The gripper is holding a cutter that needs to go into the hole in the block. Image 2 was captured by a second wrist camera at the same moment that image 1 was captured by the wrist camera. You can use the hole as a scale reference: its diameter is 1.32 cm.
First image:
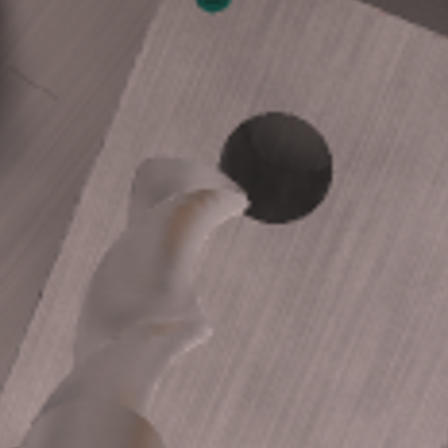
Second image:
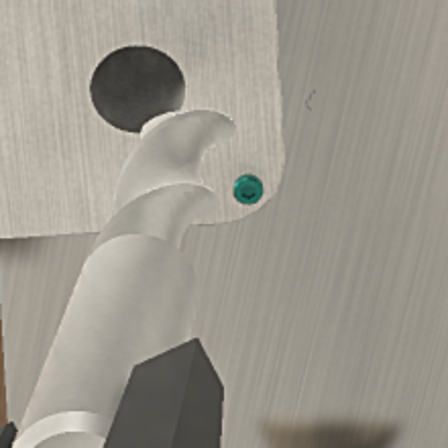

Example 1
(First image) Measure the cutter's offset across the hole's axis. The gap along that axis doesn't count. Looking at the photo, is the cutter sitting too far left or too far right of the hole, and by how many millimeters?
Too far left, 6.9 mm

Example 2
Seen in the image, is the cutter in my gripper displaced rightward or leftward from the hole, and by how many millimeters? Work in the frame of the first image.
Leftward, 6.9 mm

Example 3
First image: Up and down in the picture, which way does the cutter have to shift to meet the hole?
Down

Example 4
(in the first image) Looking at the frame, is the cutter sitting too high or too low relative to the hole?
Too high

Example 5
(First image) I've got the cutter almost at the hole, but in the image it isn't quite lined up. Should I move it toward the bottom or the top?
bottom

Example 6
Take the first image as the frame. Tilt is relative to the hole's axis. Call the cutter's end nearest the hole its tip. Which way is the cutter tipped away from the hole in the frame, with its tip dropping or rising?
rising

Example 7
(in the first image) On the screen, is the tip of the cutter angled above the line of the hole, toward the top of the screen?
Yes

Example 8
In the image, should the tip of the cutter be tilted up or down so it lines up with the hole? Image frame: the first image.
down
